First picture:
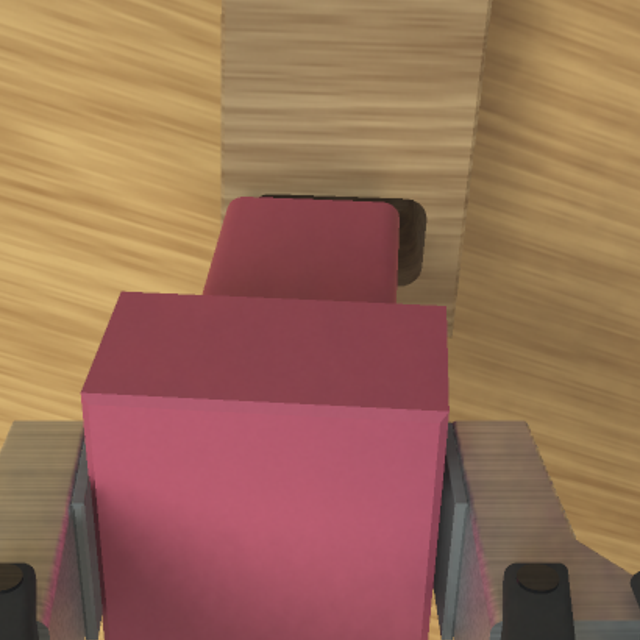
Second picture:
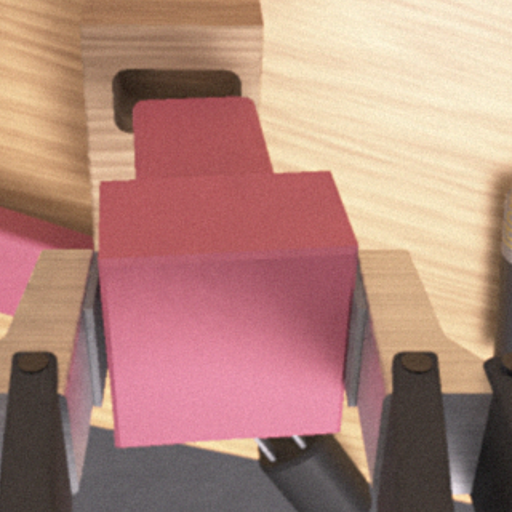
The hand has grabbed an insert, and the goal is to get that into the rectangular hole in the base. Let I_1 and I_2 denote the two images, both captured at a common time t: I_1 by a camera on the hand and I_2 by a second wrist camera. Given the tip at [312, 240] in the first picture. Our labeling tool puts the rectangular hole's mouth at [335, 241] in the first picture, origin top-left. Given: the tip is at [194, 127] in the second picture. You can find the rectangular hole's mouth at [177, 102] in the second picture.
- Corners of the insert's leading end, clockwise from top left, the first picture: [226, 196], [400, 202], [395, 283], [227, 276]
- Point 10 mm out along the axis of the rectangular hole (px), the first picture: [336, 265]
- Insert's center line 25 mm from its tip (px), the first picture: [301, 306]
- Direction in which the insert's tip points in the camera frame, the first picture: [0.09, -0.57, 0.81]
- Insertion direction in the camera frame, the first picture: [0.03, -0.58, 0.81]
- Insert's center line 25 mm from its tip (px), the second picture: [202, 176]
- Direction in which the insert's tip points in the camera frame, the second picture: [-0.09, -0.58, 0.81]
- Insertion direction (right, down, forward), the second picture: [-0.03, -0.58, 0.81]
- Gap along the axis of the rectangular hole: 7.2 mm
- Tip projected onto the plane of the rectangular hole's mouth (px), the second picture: [194, 114]
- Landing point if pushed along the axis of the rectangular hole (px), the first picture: [312, 223]
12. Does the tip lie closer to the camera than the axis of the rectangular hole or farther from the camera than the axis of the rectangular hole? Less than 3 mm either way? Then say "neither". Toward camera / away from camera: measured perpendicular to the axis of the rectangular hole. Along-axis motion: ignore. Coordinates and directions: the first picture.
Closer
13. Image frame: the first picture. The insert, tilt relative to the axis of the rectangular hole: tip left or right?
Right
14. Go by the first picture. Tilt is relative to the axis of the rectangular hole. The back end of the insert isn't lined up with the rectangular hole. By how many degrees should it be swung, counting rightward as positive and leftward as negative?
+4°
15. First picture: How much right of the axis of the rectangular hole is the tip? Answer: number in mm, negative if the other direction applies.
-4.3
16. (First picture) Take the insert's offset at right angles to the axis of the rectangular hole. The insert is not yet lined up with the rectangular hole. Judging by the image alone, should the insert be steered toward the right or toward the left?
Toward the right
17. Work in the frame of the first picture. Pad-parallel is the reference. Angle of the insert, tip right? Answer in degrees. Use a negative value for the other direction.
5
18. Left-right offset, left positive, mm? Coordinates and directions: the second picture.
-4.6 mm
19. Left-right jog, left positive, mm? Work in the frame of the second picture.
4.6 mm
